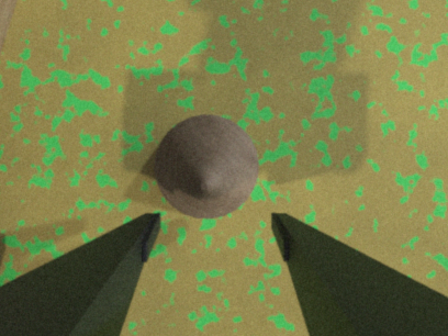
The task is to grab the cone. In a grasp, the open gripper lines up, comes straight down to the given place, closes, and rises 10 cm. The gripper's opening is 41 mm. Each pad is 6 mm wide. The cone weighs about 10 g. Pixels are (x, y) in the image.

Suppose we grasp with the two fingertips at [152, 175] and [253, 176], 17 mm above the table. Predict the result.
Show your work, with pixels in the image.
Way in: clear.
The fingers overlap it by 9 mm from their tips.
They meet a corner or a slope.
That's too steep for friction to hold.
Answer: It slips out of the fingers as they lift.
